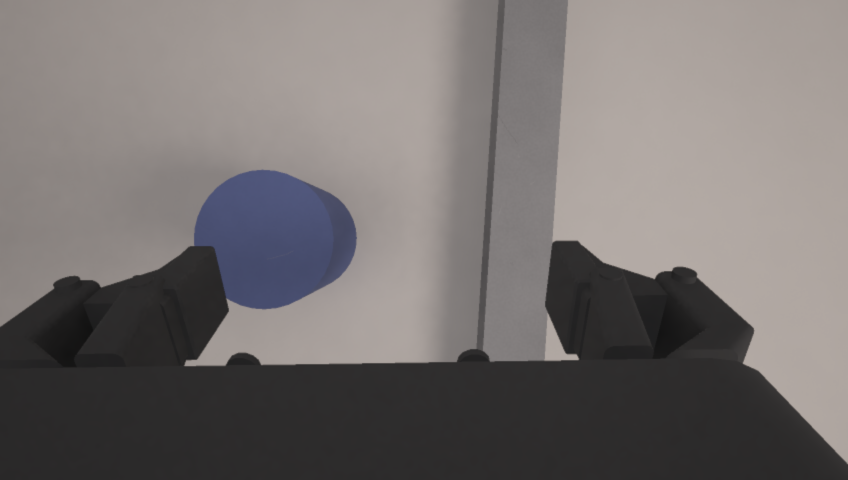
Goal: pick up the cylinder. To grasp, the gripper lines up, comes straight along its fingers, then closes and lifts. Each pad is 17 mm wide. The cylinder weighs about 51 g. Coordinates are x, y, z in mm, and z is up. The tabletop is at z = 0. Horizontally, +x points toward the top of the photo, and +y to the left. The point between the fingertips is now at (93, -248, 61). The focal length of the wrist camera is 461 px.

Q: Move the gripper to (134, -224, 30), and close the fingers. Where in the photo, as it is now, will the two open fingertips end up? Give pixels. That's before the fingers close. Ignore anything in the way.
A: (187, 141) and (444, 137)

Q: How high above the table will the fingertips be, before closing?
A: 30 mm

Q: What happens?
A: It slips out as the fingers close.
